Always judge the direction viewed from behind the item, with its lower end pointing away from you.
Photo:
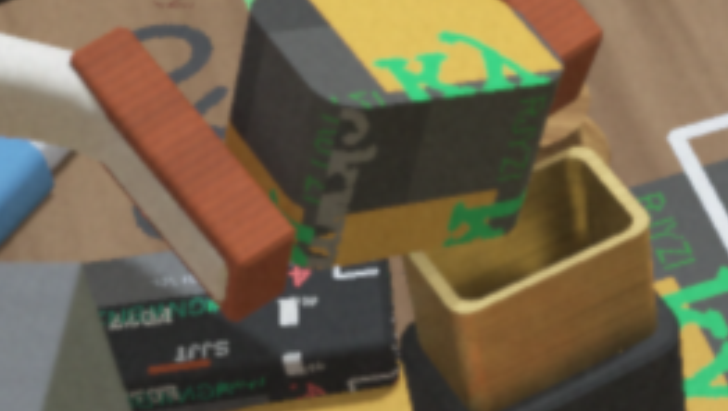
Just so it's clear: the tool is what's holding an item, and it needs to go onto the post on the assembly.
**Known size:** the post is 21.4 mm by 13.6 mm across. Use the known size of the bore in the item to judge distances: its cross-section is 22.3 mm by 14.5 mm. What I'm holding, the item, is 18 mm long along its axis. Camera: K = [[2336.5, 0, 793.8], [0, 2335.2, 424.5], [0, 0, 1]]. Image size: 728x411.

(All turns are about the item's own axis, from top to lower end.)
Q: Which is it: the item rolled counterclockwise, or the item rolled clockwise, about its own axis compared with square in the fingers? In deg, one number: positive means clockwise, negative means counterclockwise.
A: +10
